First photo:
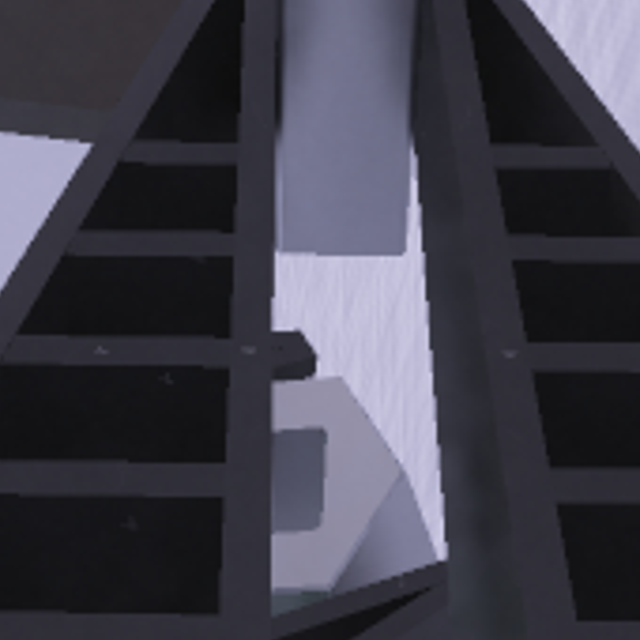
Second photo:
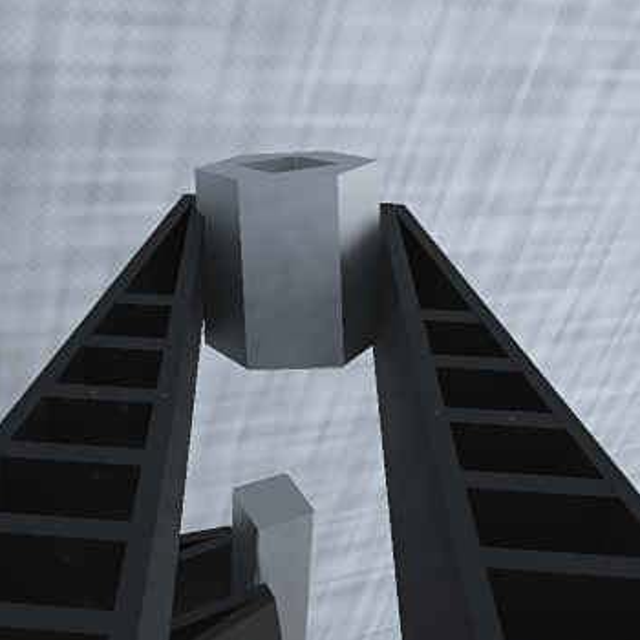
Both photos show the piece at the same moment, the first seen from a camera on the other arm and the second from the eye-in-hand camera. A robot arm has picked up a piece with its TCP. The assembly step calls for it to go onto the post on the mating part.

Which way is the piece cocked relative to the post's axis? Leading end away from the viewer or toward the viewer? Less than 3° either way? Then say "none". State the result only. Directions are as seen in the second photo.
Toward
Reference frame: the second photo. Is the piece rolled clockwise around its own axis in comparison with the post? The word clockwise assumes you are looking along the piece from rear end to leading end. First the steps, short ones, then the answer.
Across its leading end, its midline runs from (225, 358) to (356, 328)
Matched to the post, that would run from (223, 356) to (359, 329)
So it's rolled about 4° anticlockwise
Answer: No
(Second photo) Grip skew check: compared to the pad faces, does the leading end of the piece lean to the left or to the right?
Right
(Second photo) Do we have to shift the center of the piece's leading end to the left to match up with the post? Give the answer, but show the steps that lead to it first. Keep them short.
Leading end at (293, 342), post at (272, 500)
Gap along the axis ≈ 31.6 mm
Pushed straight on, it lands at (285, 525)
Its miss has a component of 13.0 px to the right
Scale that way ≈ 6.78 px/mm
Offset = 13.0 / 6.78 = 1.9 mm
Answer: Yes
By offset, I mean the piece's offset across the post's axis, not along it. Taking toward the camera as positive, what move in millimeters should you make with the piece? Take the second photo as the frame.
-4.9 mm
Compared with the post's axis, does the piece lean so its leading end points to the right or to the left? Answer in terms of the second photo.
Right
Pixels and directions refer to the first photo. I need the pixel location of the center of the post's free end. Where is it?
(339, 207)
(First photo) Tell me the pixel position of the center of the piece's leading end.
(266, 481)
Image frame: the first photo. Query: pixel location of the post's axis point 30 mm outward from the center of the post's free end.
(330, 463)
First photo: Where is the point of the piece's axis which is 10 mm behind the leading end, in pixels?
(296, 547)
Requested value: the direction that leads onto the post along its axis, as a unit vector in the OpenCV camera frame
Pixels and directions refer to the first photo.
[-0.01, -0.79, -0.61]
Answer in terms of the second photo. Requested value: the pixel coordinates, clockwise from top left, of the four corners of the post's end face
(231, 488), (286, 472), (316, 512), (258, 530)
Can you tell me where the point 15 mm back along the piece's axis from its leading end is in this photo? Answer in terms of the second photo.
(288, 232)
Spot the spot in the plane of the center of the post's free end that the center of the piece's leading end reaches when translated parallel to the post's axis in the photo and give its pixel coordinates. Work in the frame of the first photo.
(267, 213)
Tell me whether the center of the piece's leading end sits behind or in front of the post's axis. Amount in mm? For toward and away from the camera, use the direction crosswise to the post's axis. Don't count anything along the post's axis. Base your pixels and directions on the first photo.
0.8 mm in front
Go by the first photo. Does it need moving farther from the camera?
Yes.
